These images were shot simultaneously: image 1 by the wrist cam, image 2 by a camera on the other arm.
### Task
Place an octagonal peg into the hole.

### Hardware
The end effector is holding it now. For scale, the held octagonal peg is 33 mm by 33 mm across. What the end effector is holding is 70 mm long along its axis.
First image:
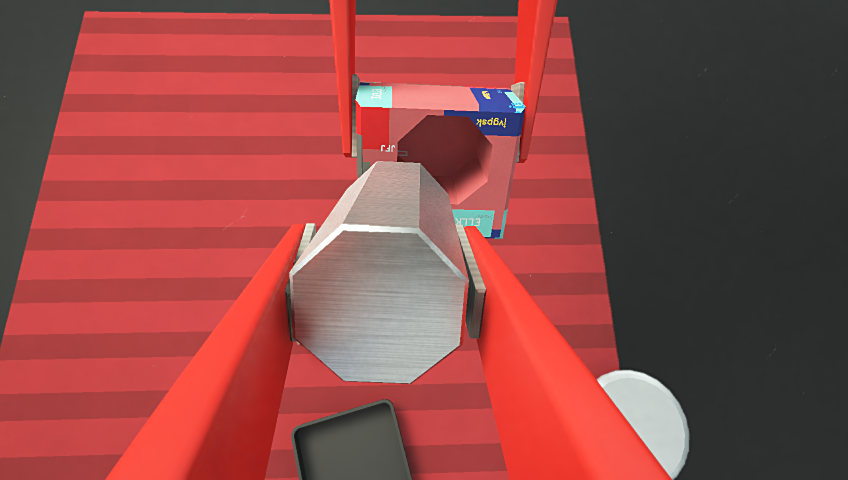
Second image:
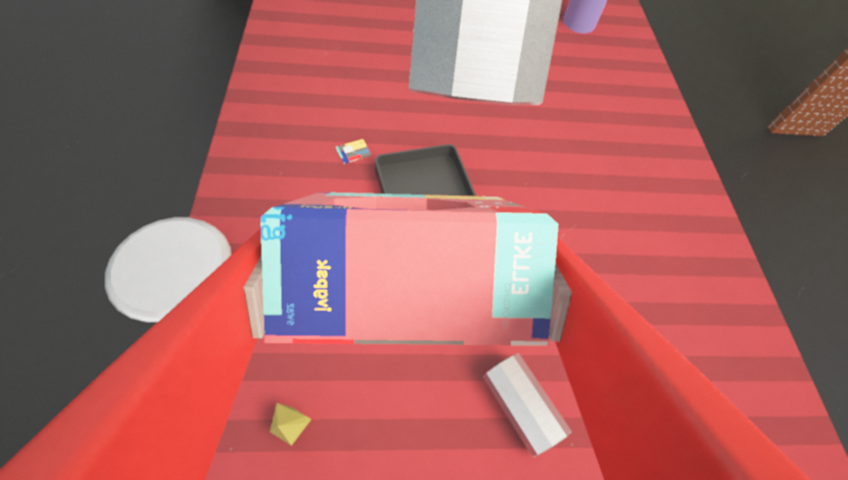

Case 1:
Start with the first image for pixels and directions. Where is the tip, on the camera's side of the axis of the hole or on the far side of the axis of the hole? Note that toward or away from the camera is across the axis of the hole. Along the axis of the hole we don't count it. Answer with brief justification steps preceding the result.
The first image: tip at (397, 211), hole at (443, 162)
The second image: tip at (472, 96), hole at (401, 202)
Let g be the gap along the axis, d the offset away from the first image's camera, and s the offset to the right in the first image
s ≈ -18.6 mm
In the first image it looks 11.7 mm out along the axis: 0.39 g + 0.91 d + 0.13 s = 11.7
In the second image it looks 27.8 mm out along the axis: 1.0 g + 0.08 d - 0.01 s = 27.8
Solving: g = 27.3 mm, d = 3.8 mm
Answer: Far side
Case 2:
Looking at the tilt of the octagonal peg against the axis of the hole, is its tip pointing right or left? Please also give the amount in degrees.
Right, 1 degree
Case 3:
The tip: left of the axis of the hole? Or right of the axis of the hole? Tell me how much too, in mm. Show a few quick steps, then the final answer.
Tip at (397, 211), hole at (443, 162)
Gap along the axis ≈ 27.4 mm
Pushed straight in, it lands at (396, 177)
Its miss has a component of 48.9 px left
Scale that way ≈ 2.63 px/mm
Offset = 48.9 / 2.63 = 18.6 mm
Answer: Left, 18.6 mm
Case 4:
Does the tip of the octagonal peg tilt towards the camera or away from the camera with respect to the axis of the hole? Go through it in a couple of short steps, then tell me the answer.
Tip at (397, 211)
50 mm back along its center line: (386, 270)
If it were straight, that would be at (398, 310)
The difference has a component of 38.3 px towards the camera
At about 3.4 px/mm, that's 38.3 / 3.4 = 11.3 mm
Its rear end leans asin(11.3 / 50) = 13° that way, so its tip points away from the camera
Answer: Away
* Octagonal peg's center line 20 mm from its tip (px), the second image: (483, 10)
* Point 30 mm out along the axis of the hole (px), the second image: (403, 78)
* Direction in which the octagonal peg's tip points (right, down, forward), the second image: [-0.10, 0.92, 0.37]
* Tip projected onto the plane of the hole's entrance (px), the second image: (467, 202)
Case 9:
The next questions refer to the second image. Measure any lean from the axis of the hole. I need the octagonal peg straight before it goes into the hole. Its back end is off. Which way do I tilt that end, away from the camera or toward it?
Away from the camera.
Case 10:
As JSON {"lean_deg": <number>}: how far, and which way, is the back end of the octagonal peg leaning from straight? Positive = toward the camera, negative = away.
{"lean_deg": 12}
